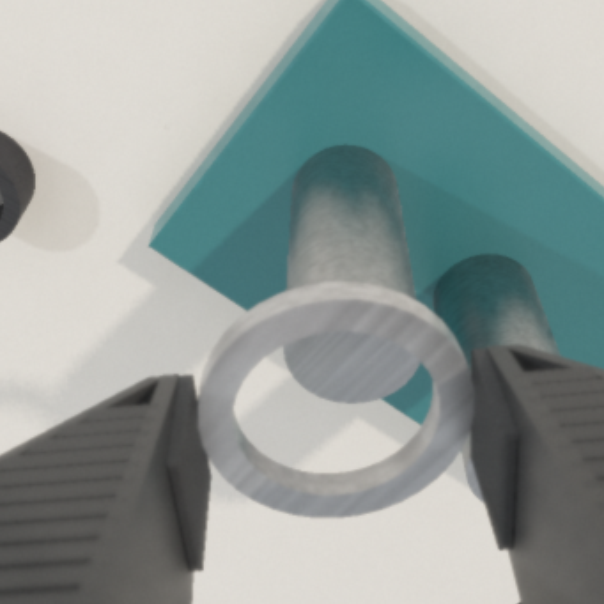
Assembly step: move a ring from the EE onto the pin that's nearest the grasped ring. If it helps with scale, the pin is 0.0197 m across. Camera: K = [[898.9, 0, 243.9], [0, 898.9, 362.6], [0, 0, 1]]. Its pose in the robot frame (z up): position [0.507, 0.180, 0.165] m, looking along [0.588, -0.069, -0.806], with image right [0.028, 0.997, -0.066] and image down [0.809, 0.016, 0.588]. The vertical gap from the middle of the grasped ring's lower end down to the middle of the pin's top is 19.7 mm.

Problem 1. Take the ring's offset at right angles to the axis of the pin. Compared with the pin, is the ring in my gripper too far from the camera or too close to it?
It's too close to the camera.
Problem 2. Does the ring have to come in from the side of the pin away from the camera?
No
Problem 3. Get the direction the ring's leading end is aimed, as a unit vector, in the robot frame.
[0.03, -0.08, -1.00]
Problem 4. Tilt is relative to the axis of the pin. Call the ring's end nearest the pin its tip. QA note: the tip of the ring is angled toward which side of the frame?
Left
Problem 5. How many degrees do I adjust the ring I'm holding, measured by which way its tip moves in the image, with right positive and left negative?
4.5°
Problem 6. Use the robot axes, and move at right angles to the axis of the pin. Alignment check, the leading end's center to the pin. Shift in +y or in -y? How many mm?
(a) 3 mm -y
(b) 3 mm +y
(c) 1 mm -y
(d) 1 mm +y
b
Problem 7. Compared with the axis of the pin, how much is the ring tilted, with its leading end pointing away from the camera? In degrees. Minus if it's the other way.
+1.2
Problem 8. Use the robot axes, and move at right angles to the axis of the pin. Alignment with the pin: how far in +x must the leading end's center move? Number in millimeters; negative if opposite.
+7
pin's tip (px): (352, 349)
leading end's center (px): (332, 397)
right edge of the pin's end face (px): (423, 346)
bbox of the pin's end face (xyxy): [283, 289, 422, 403]
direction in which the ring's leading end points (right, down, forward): [-0.01, -0.57, 0.82]
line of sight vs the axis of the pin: 35.2 degrees
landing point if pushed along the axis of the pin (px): (330, 309)
